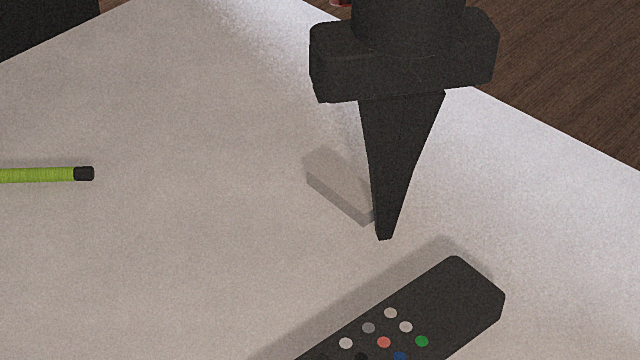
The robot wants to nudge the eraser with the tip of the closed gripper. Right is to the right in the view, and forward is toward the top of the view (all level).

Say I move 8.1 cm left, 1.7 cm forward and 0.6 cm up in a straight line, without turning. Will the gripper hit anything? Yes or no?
No
